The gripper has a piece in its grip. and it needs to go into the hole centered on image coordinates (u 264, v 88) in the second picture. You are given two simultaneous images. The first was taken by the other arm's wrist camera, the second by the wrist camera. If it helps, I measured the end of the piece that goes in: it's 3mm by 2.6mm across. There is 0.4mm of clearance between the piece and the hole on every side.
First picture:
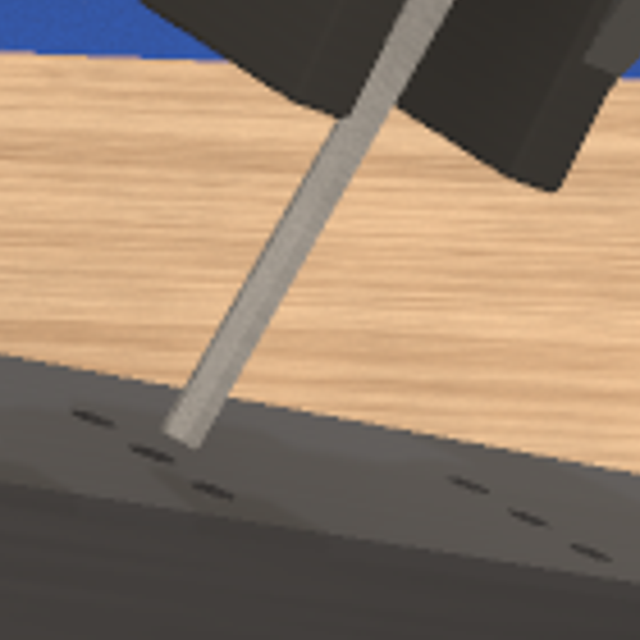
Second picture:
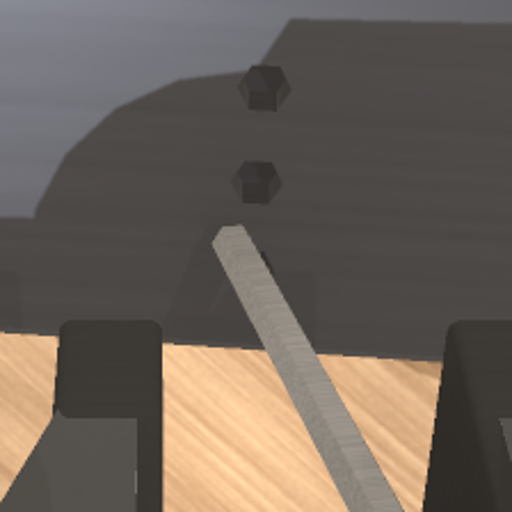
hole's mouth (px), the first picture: (93, 419)
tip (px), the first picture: (177, 440)
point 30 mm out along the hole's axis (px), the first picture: (229, 15)
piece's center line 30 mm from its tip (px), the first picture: (395, 59)
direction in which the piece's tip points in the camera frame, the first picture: [-0.50, 0.86, 0.09]
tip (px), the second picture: (231, 241)
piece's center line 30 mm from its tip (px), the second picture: (355, 472)
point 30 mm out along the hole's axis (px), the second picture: (261, 289)
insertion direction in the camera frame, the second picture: [0.06, -0.52, 0.85]
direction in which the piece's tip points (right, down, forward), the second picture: [-0.20, -0.51, 0.83]
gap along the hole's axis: 2.2 mm
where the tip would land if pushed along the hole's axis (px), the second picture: (231, 227)
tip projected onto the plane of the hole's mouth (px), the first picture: (167, 470)

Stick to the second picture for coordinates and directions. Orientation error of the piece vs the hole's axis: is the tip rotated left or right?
left

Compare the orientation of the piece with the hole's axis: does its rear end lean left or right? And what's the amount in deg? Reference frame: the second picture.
right, 15°

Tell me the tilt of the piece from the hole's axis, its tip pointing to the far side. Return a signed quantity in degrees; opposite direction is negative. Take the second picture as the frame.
0

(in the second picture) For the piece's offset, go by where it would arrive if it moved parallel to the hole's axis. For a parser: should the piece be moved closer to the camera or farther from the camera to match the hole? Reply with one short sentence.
It should be moved closer to the camera.

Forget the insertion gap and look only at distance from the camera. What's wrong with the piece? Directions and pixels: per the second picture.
Too far from the camera.

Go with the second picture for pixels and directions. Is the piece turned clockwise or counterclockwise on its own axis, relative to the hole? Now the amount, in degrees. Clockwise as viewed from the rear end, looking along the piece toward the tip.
counterclockwise, 2°

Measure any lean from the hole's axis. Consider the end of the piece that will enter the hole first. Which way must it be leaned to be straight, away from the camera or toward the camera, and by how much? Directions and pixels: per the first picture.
Away from the camera, 10°

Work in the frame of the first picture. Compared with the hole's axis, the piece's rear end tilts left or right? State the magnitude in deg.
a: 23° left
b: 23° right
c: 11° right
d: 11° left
c
